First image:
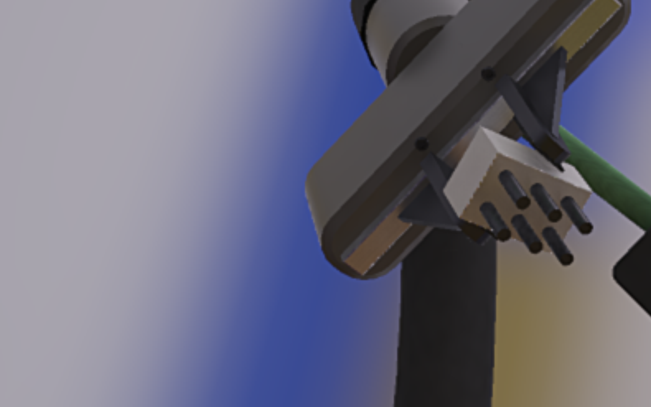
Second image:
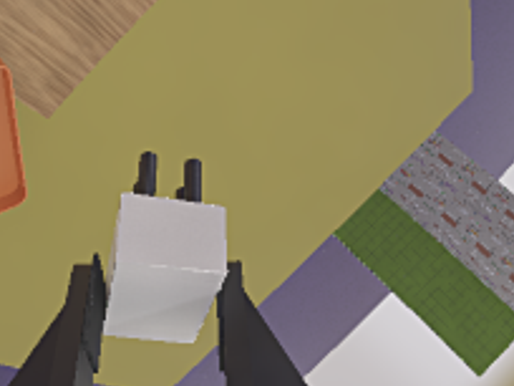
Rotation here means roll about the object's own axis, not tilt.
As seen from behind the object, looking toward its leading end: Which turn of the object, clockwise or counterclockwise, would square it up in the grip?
counterclockwise

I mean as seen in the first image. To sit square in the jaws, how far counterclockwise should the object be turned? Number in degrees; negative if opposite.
-15

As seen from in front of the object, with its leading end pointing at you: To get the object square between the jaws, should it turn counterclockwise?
no
